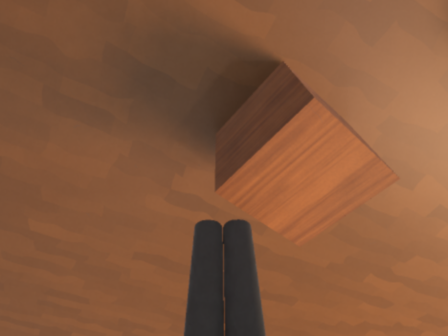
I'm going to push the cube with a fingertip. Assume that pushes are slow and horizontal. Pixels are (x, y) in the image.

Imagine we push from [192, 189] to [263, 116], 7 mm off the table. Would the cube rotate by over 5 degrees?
Yes.
